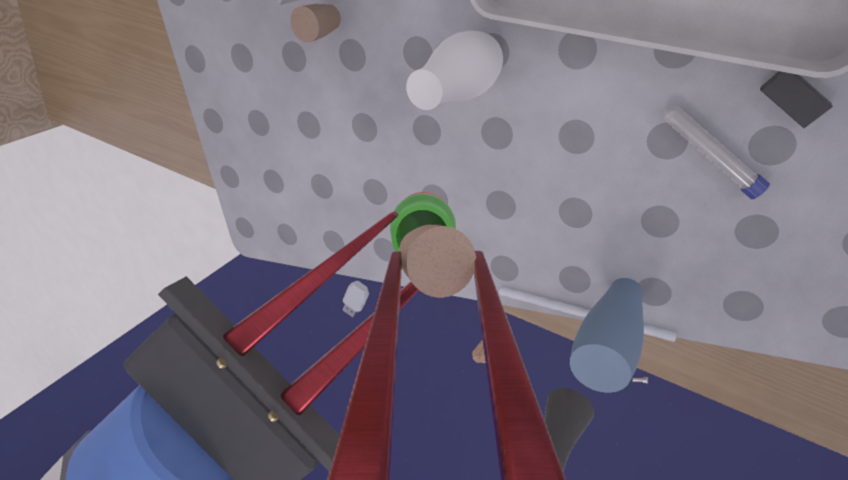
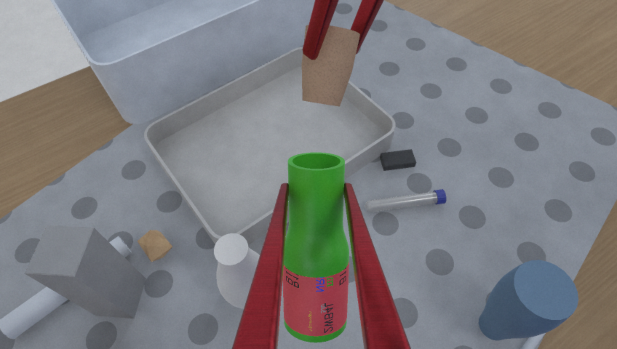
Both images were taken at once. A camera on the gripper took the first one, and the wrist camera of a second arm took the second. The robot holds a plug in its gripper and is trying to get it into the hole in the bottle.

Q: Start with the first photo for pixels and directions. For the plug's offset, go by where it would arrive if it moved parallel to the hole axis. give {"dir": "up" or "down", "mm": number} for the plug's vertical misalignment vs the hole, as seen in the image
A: {"dir": "down", "mm": 3}
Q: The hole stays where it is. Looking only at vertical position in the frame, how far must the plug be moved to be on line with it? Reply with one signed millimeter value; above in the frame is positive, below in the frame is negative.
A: +3 mm
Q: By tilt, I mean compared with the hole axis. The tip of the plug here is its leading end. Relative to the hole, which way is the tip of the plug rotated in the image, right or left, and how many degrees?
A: Left, 13.2 degrees
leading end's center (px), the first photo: (421, 250)
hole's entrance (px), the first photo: (422, 236)
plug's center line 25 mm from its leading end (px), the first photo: (438, 260)
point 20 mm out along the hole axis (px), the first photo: (422, 241)
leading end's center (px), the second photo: (321, 103)
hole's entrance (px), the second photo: (316, 160)
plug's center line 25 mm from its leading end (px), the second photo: (330, 42)
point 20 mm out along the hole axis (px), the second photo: (316, 116)
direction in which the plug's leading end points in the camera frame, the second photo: [-0.16, 0.97, 0.18]
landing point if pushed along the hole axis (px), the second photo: (320, 162)
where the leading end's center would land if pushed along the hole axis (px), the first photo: (421, 242)
